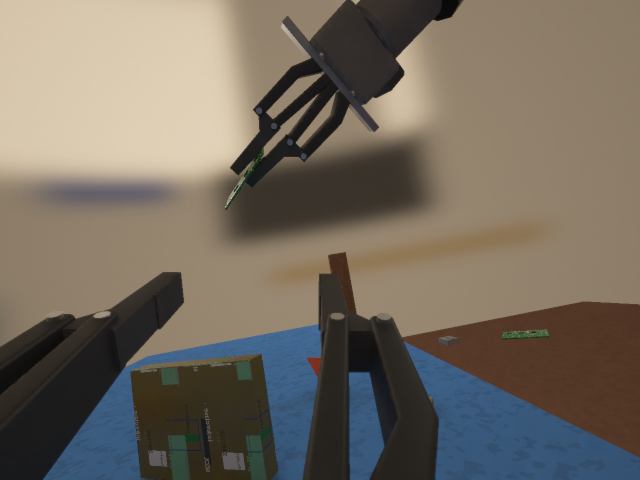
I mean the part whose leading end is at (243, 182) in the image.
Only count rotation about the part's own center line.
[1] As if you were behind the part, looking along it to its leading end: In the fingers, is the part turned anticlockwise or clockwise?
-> Clockwise
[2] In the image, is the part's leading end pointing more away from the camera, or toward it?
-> Toward
